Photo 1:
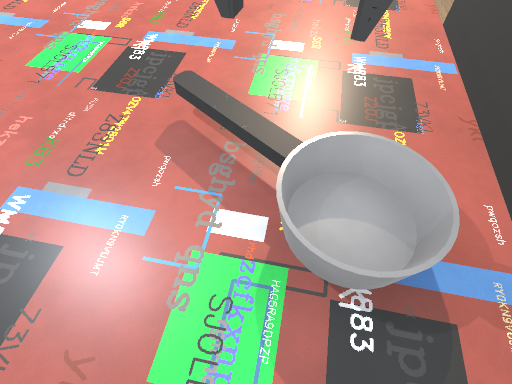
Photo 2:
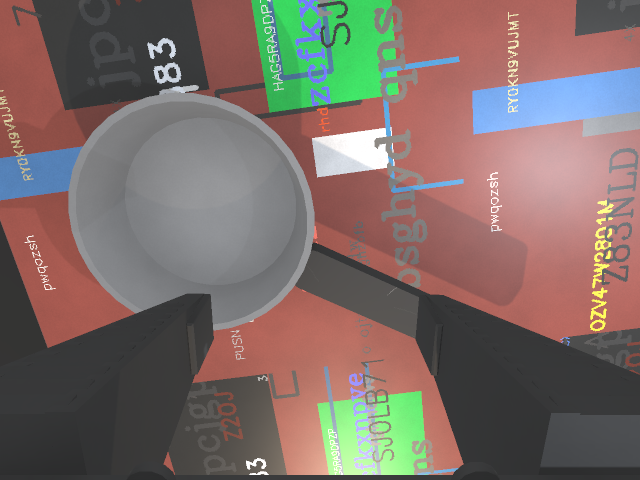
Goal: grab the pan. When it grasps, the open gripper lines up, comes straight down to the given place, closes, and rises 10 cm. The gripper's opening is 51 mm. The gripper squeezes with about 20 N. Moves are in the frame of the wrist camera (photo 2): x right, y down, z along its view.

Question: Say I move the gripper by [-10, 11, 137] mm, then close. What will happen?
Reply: A finger hits the pan on the way in.
